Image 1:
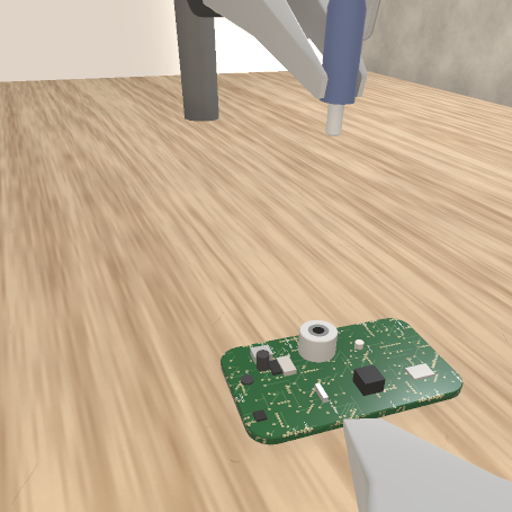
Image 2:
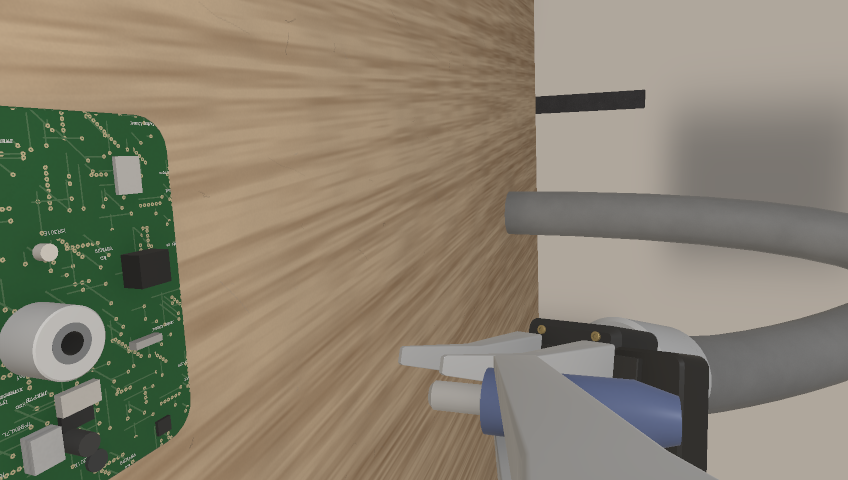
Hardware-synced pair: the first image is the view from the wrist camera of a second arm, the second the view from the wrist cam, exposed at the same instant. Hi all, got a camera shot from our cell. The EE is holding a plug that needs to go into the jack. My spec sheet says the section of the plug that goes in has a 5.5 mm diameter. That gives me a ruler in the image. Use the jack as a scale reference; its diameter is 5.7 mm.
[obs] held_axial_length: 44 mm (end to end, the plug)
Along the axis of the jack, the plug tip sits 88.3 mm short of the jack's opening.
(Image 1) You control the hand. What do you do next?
Shift the plug 1 mm right and 7 mm away from the camera. Then push it straight in.
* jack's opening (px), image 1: (318, 330)
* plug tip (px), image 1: (333, 135)
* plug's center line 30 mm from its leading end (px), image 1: (344, 33)
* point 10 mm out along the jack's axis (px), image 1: (320, 312)
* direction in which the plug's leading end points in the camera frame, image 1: [-0.05, 0.79, 0.60]
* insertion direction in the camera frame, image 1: [-0.03, 0.81, 0.59]
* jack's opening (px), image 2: (72, 343)
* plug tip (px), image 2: (431, 394)
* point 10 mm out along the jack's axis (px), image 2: (103, 347)
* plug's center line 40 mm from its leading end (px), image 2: (655, 417)
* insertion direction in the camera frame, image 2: [-0.94, -0.02, 0.35]
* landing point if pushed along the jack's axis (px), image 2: (98, 350)
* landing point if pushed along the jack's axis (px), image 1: (316, 339)

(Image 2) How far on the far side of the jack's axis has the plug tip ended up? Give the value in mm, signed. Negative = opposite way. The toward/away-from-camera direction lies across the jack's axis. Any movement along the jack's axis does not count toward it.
+7

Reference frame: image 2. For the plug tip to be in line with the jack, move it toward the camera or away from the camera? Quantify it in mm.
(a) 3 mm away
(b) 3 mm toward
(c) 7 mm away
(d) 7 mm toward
d
